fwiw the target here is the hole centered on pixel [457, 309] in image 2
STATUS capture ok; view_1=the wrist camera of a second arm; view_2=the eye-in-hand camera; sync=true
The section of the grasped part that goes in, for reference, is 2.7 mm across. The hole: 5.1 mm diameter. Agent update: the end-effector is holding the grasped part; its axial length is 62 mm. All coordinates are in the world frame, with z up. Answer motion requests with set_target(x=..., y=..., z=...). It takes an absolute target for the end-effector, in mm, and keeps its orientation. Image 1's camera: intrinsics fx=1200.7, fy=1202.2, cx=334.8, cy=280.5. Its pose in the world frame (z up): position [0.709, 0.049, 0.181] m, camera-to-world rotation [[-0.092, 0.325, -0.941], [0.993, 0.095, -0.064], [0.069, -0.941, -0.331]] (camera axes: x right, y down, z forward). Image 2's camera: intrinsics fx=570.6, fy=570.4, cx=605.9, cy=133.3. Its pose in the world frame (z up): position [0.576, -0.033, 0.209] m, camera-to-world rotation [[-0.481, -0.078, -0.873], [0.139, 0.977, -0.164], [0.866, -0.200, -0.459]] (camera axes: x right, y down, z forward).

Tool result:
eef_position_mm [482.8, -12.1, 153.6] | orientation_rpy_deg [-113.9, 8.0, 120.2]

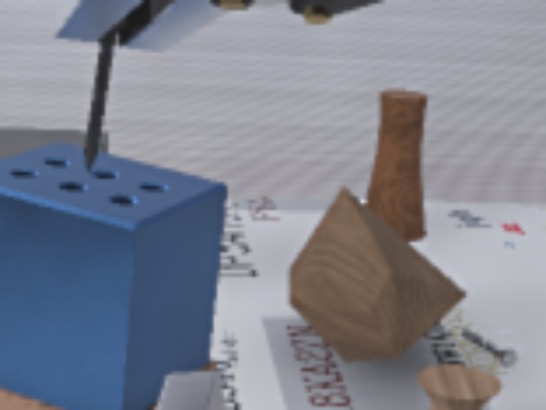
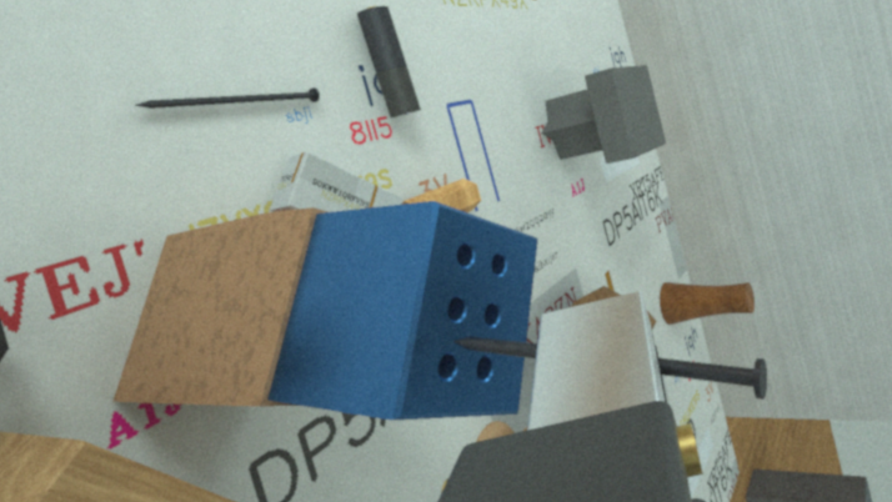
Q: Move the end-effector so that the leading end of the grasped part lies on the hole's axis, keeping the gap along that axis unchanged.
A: set_target(x=475.7, y=-17.1, z=154.1)
